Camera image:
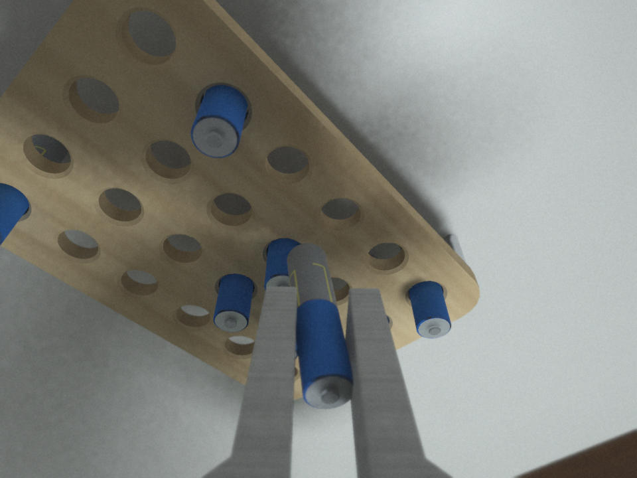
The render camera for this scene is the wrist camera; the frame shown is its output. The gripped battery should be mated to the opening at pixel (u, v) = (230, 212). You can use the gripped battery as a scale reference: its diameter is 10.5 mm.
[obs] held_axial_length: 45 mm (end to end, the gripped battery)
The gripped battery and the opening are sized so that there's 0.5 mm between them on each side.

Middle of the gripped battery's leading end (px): (306, 258)
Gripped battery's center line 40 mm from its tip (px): (326, 377)
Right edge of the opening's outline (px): (251, 214)
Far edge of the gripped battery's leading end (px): (304, 273)
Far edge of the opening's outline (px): (230, 228)
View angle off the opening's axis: 38°
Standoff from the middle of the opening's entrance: 12.1 mm
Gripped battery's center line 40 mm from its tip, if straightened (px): (304, 390)
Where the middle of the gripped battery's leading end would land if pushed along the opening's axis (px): (306, 229)
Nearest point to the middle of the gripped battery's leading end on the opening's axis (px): (224, 240)

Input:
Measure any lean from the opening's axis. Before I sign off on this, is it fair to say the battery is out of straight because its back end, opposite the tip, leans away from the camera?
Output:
No

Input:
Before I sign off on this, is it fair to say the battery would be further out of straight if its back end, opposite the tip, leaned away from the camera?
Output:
No

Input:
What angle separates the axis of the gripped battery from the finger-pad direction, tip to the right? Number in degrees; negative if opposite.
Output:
-6

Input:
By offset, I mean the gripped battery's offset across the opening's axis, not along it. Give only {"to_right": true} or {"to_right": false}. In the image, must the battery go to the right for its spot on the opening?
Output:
{"to_right": false}

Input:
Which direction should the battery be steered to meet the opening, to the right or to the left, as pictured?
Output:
It should be steered to the left.

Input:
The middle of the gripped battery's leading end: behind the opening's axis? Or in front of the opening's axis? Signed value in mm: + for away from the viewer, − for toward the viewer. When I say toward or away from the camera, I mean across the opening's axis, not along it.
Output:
3.2

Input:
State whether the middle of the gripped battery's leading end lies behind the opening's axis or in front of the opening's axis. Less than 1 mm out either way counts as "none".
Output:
Behind

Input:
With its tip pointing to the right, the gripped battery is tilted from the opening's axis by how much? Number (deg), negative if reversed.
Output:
-6

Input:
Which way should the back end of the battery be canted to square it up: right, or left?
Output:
It should be canted left.
